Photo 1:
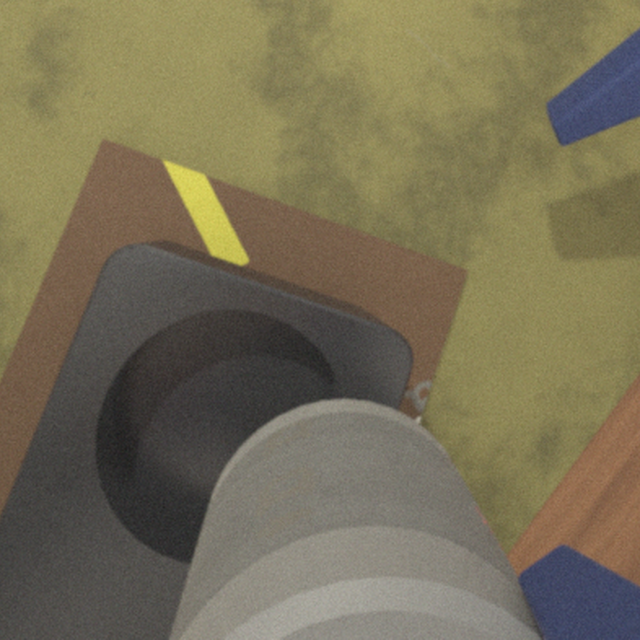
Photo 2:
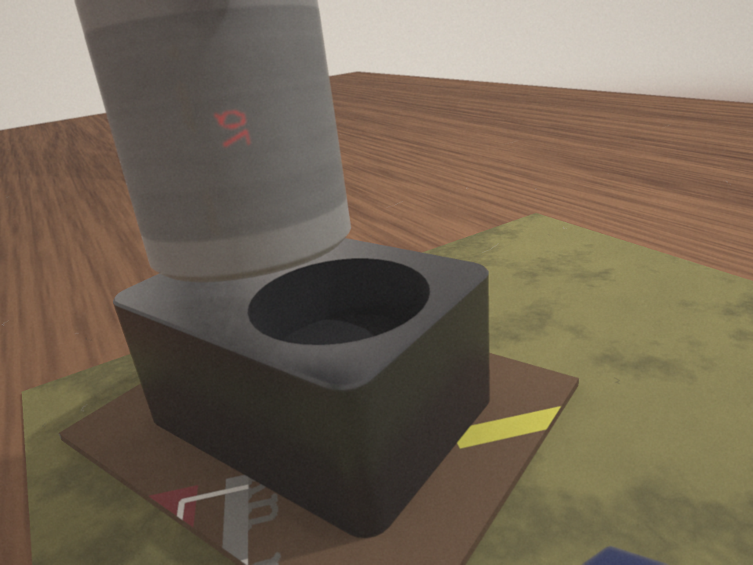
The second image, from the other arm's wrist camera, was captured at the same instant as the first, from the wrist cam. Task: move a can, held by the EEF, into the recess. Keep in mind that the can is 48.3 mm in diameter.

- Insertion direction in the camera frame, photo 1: [-0.18, 0.11, 0.98]
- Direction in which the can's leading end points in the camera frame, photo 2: [0.12, 0.93, 0.36]
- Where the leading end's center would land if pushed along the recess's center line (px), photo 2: [271, 331]
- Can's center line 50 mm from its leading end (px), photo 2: [207, 25]
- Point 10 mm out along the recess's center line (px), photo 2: [334, 264]
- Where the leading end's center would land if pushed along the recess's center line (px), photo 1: [324, 483]
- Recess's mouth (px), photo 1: [225, 434]
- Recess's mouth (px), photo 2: [339, 295]
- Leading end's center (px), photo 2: [254, 248]
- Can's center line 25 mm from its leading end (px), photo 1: [348, 612]
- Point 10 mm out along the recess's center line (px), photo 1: [223, 449]

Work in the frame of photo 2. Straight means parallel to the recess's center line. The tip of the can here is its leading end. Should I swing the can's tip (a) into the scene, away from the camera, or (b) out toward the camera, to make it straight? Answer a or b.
a

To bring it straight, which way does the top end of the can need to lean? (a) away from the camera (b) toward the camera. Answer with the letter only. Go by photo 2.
b
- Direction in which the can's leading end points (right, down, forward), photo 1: [-0.10, 0.06, 0.99]
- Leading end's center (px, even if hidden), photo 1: [339, 530]

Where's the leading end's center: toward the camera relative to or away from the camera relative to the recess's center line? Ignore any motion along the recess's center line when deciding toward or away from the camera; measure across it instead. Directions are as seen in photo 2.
Toward

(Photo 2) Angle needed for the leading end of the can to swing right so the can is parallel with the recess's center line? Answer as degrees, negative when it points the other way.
-1
